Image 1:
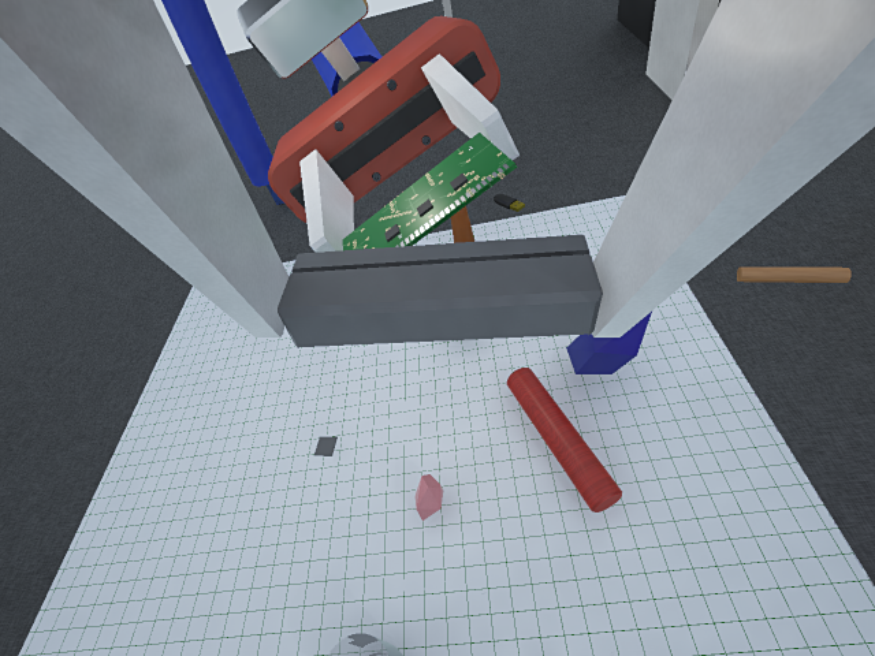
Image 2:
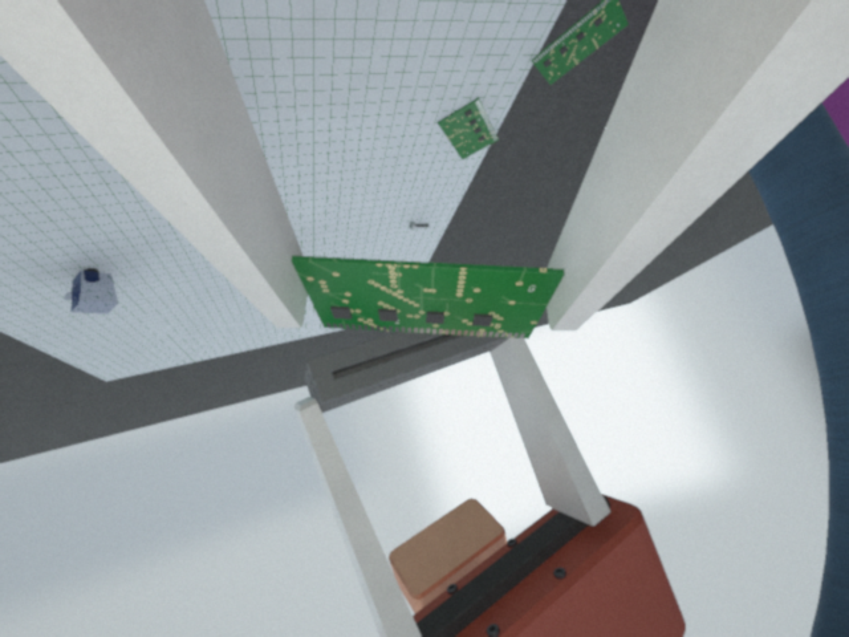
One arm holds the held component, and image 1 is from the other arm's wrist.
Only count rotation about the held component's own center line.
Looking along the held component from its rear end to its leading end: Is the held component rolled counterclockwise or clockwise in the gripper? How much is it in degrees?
3° clockwise
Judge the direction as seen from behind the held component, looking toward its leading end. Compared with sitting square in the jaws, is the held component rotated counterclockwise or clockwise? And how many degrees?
3° clockwise
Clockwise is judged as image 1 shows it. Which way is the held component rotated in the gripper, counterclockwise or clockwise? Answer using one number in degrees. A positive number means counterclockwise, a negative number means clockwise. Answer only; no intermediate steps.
+3
